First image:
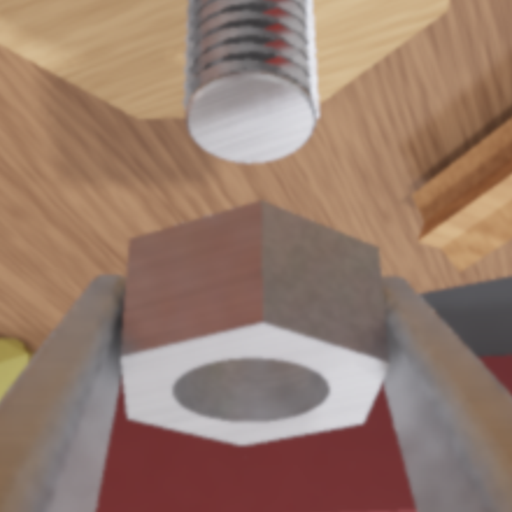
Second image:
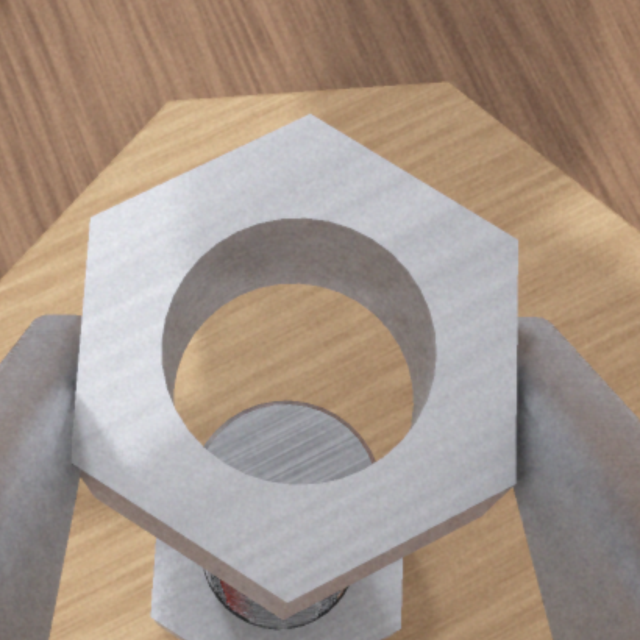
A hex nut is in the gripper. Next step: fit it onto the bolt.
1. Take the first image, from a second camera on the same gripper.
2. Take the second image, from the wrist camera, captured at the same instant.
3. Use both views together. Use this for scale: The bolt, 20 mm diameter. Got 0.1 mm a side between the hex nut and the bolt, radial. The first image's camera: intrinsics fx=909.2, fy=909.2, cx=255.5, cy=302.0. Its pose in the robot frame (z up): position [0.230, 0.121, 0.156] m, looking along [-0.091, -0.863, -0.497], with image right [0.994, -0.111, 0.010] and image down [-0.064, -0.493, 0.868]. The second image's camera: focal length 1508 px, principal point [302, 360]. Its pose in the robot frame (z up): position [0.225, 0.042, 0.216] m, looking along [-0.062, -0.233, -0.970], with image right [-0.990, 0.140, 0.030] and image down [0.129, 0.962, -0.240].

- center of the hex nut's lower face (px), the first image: [250, 278]
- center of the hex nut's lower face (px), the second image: [293, 398]
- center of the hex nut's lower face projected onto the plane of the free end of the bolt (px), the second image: [288, 449]
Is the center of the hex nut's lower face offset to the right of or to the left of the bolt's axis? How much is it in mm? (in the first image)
left, 0.3 mm
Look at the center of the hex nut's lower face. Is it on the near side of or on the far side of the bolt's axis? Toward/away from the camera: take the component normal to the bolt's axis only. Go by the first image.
far side
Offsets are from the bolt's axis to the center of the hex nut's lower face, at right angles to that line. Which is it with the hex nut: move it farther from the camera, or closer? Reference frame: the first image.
Move it closer to the camera, 4.4 mm.
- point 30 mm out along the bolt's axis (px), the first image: [252, 301]
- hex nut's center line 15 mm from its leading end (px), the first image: [251, 378]
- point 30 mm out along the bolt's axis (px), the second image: [293, 436]
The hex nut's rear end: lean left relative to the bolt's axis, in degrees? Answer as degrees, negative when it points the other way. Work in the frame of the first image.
0.0
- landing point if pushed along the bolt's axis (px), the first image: [249, 142]
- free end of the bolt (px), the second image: [286, 494]
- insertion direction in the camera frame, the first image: [-0.01, -0.87, 0.50]
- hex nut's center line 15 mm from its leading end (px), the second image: [298, 355]
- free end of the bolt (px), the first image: [250, 123]
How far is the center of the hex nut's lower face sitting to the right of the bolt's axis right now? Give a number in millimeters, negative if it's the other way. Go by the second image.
0.2
